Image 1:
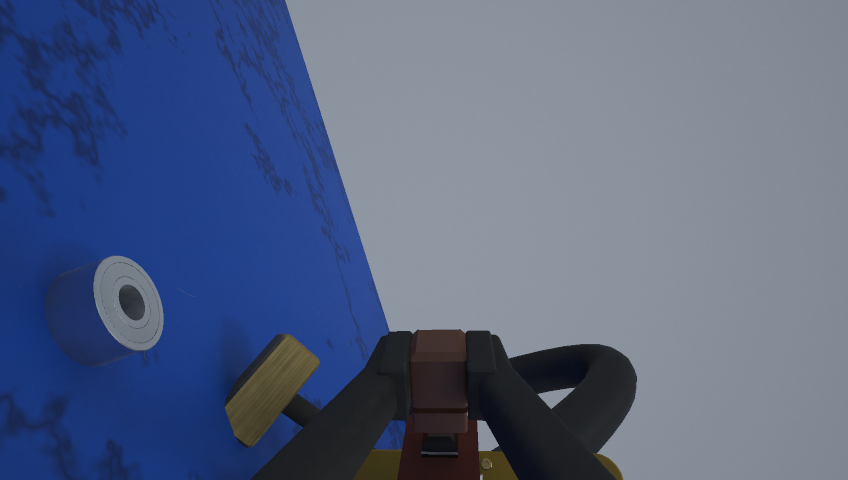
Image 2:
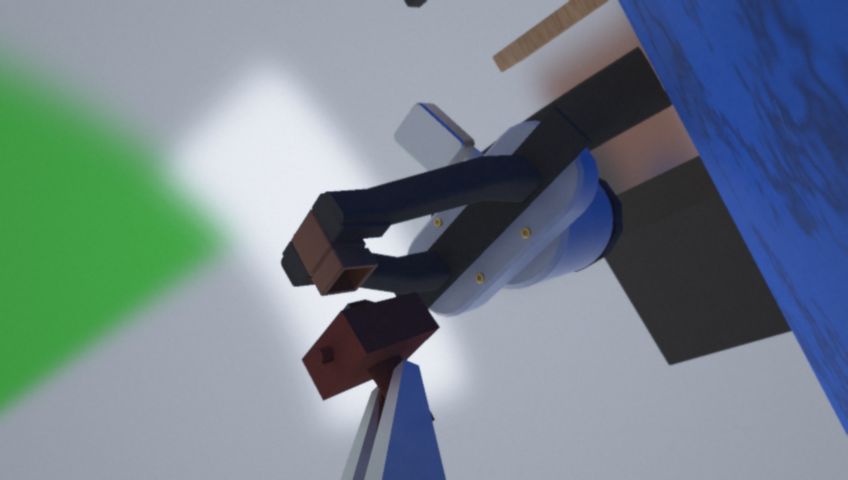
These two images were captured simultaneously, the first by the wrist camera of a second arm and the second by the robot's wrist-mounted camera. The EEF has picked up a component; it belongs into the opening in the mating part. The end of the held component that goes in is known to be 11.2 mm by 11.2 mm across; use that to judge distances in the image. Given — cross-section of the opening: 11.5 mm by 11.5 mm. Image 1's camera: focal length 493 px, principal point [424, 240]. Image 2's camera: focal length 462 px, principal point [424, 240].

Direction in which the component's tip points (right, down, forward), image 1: [-0.04, -0.96, -0.29]
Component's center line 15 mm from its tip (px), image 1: [441, 468]
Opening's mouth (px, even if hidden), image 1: [440, 415]
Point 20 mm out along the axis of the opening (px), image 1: [442, 468]
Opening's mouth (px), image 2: [350, 280]
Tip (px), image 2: [351, 307]
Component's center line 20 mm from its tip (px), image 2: [385, 364]
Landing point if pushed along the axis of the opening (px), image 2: [336, 280]
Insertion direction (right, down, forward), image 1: [-0.04, -0.94, -0.33]

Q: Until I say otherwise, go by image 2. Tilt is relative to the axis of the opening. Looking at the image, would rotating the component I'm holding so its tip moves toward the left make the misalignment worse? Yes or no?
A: Yes

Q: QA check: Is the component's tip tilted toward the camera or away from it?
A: The tip is tilted 1.9° toward the camera.

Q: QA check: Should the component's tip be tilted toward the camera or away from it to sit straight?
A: The tip should be tilted 1.9° away from the camera.

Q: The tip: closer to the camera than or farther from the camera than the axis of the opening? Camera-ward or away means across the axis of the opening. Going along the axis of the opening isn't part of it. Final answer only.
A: Closer
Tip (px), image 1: [439, 429]
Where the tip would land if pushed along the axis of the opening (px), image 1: [438, 402]

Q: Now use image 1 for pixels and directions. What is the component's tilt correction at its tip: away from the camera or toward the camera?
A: The tip needs 2.8° toward the camera.
